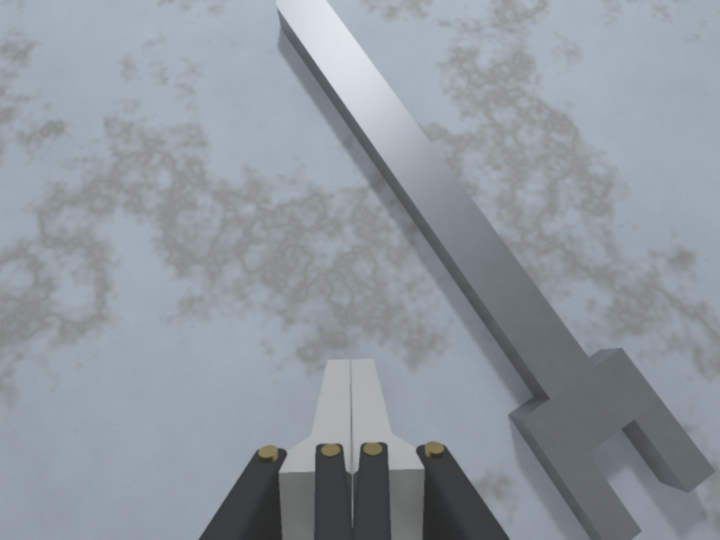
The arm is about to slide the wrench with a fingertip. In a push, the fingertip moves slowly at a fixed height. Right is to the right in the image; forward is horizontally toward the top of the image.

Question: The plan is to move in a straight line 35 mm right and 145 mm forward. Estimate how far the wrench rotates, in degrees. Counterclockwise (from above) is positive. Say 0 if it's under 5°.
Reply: -20

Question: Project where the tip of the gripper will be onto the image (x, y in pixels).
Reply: (424, 76)

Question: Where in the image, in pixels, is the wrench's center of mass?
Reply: (460, 237)
